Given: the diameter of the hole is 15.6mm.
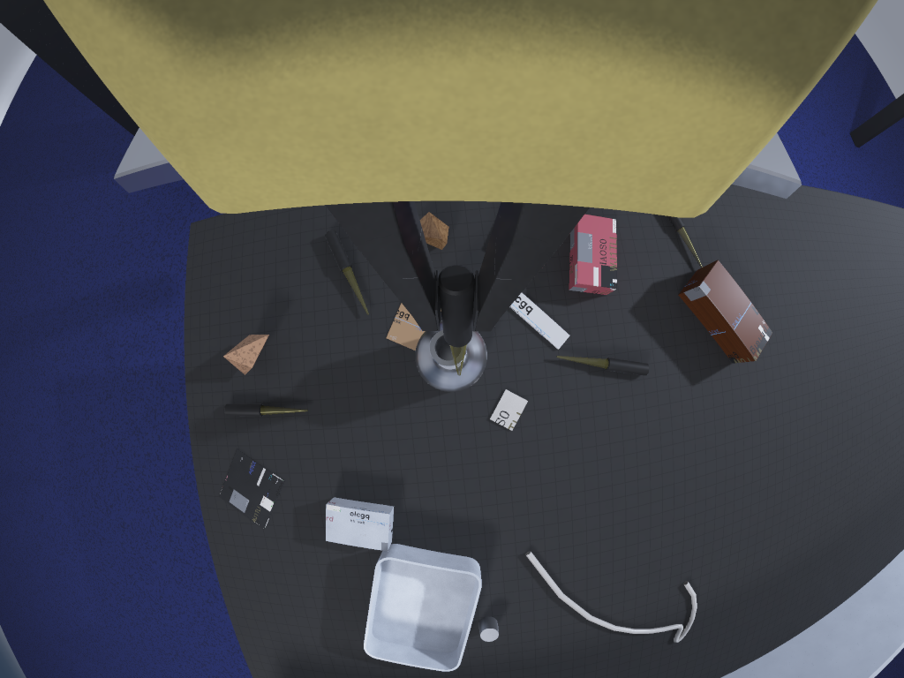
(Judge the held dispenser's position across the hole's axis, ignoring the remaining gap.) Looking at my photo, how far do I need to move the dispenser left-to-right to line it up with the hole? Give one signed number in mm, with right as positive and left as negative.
-6 mm

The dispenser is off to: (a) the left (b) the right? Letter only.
b

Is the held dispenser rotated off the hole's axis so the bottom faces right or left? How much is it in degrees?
0°

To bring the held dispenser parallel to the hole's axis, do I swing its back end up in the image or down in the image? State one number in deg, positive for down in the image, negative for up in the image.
19

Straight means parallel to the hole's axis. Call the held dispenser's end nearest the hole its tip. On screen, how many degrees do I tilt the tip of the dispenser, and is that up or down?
19°, up

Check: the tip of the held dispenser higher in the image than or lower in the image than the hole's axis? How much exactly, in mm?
Lower, 16 mm
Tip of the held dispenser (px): [459, 374]
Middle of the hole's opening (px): [448, 347]
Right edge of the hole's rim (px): [461, 347]
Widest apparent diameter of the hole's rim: 27 px
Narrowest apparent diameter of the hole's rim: 26 px
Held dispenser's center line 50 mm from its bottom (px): [458, 336]
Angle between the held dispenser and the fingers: 9°
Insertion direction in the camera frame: [0.02, 0.12, 0.99]
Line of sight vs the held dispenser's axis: 20°
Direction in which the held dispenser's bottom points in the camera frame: [0.02, 0.43, 0.90]

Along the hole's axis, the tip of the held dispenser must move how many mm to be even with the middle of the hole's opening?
Hard to tell from nearly end-on: about 0 to 22 mm. A look from the side would settle it.
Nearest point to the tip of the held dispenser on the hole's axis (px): [447, 346]
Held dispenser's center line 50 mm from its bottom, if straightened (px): [458, 372]
